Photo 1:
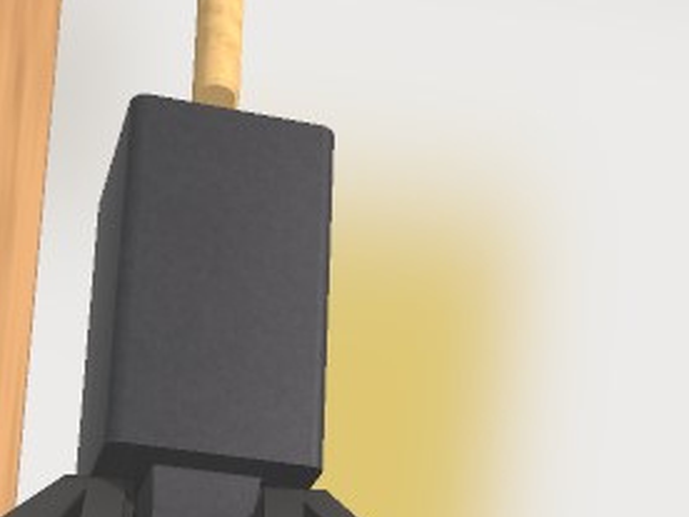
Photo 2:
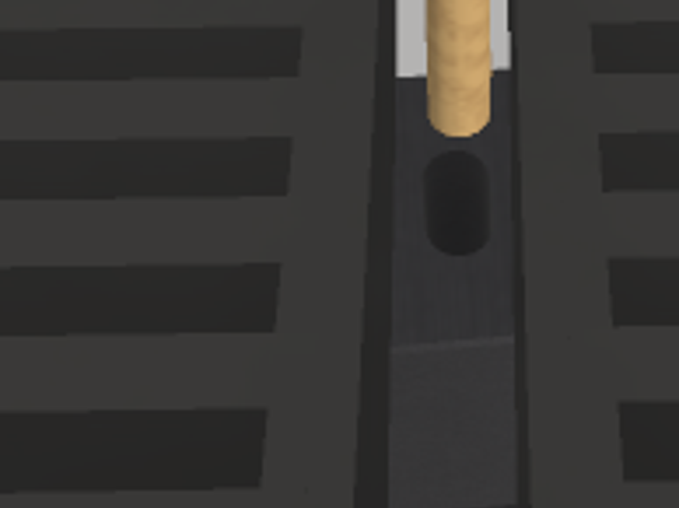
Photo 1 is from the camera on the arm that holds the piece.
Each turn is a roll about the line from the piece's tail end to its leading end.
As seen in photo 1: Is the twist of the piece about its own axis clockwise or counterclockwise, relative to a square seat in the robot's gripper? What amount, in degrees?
11° clockwise
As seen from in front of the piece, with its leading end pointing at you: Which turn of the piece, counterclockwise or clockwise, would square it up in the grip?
Clockwise
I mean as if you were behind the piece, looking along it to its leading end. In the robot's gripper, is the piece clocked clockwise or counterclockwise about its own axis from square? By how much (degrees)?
11° clockwise
